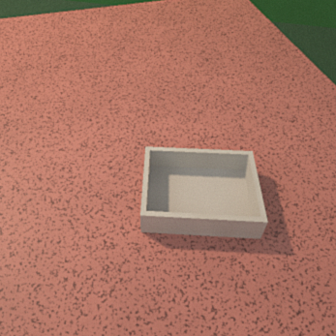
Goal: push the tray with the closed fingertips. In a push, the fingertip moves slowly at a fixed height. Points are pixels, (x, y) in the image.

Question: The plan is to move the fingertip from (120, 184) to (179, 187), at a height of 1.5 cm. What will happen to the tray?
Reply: It slides along with almost no turn.
